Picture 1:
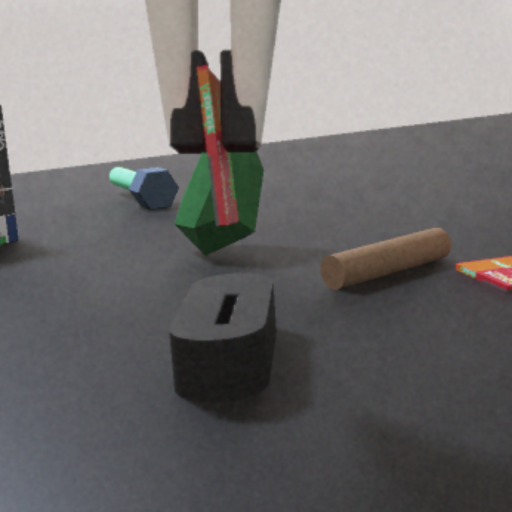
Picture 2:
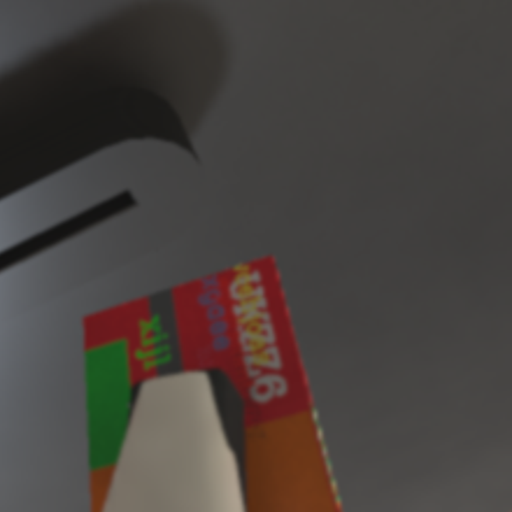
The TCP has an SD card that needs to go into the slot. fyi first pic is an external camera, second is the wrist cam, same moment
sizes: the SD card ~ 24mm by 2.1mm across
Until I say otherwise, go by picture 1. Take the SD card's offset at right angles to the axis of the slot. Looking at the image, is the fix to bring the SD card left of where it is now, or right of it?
The fix is to bring it left.
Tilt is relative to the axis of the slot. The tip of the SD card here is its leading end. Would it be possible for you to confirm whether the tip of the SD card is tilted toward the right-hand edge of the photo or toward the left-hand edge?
It is tilted toward the right-hand edge.
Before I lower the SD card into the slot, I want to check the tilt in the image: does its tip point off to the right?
Yes
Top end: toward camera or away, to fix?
toward
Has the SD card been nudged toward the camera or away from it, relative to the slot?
Toward it
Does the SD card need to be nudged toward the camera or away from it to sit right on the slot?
Away from it
